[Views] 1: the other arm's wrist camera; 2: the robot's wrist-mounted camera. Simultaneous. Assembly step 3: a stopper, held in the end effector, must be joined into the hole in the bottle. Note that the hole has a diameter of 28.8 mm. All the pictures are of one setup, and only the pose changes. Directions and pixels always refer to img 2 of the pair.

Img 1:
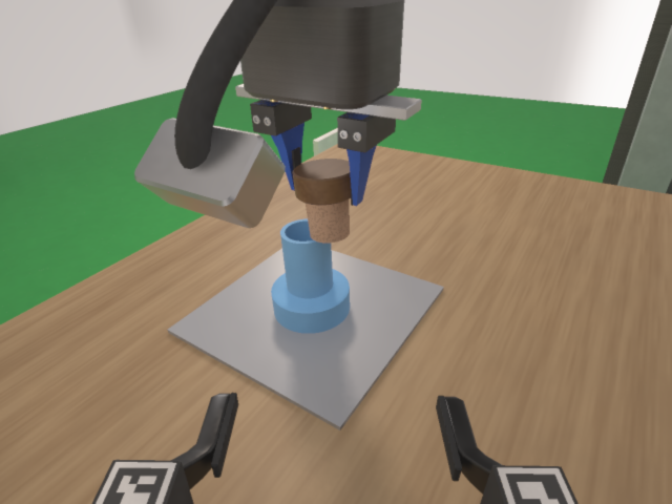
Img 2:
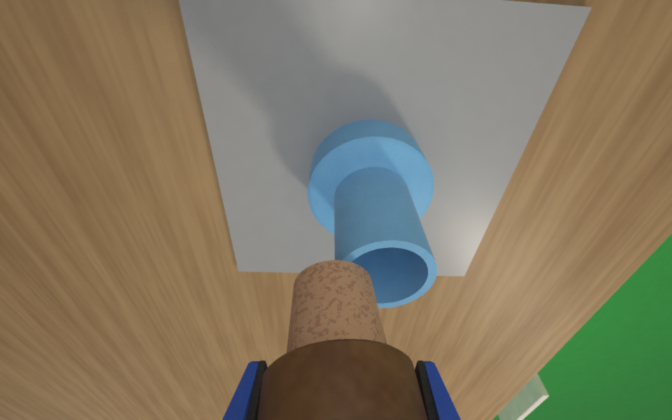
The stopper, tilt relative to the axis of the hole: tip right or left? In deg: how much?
2.7° left
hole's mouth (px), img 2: [385, 277]
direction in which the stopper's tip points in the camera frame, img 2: [-0.08, -0.63, 0.77]

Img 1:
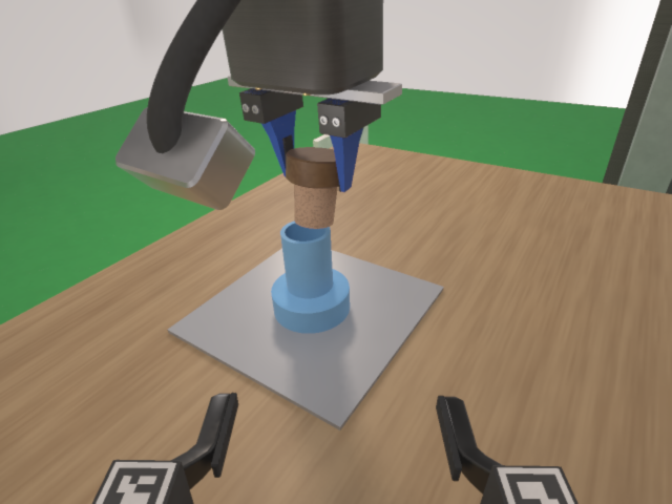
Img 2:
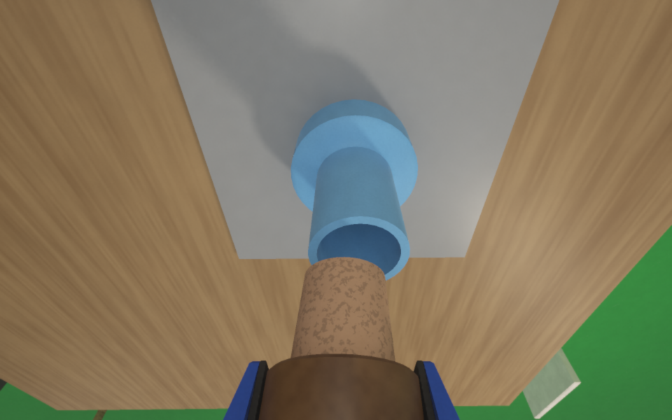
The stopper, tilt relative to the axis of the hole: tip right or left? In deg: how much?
2.1° right
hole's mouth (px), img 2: [358, 255]
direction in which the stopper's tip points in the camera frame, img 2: [0.03, -0.75, 0.66]

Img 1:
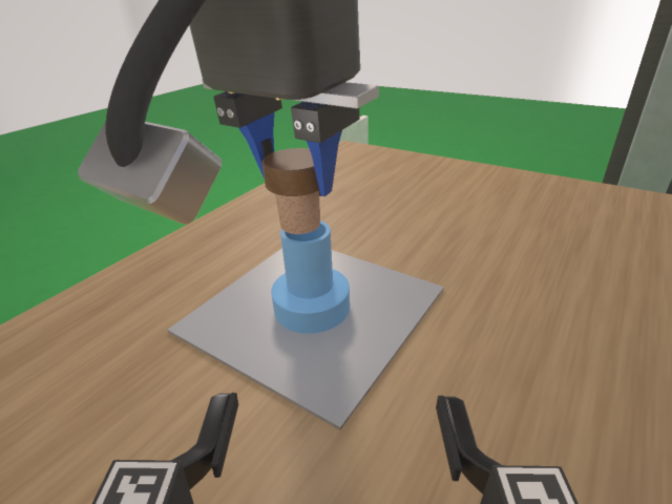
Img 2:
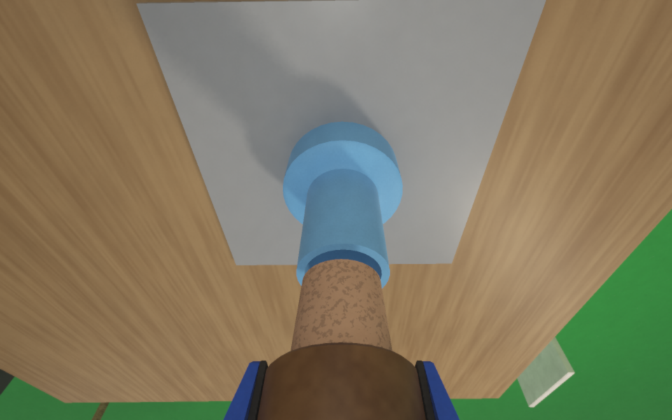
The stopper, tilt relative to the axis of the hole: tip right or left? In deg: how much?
0.0°
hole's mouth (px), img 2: [343, 275]
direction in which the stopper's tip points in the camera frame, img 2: [0.00, -0.66, 0.75]

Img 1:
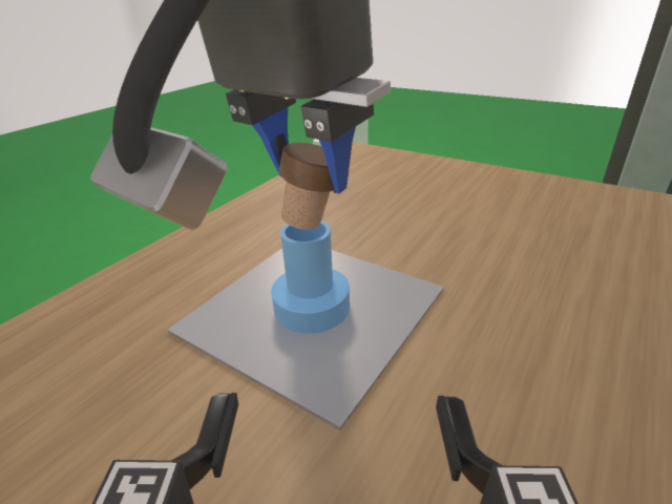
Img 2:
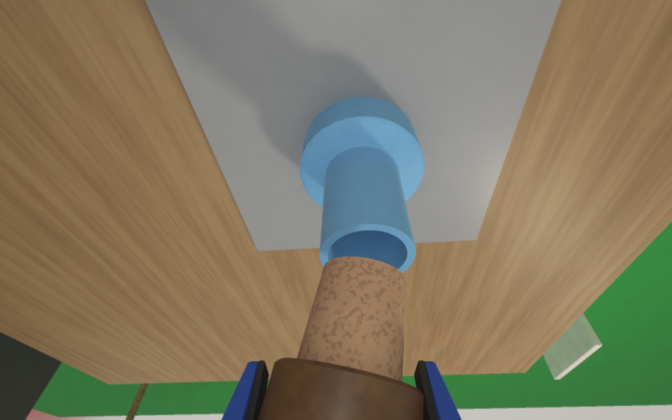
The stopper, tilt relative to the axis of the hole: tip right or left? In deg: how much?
12.1° right
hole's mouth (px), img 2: [367, 256]
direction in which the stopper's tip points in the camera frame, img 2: [0.20, -0.82, 0.54]

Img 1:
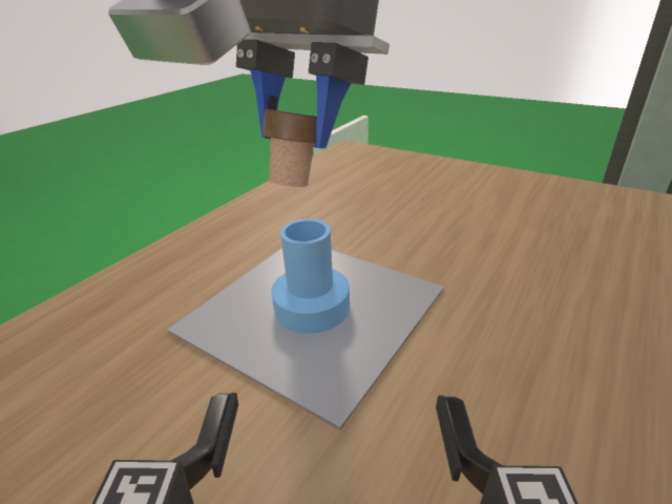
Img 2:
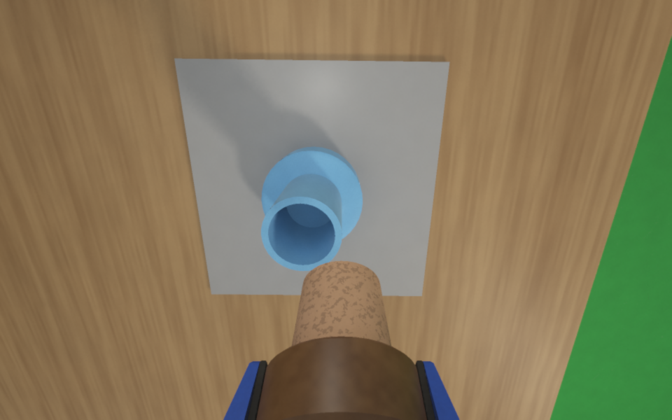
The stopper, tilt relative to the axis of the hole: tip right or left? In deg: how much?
2.6° left
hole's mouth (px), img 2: [301, 235]
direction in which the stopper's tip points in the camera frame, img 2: [0.00, -0.61, 0.79]
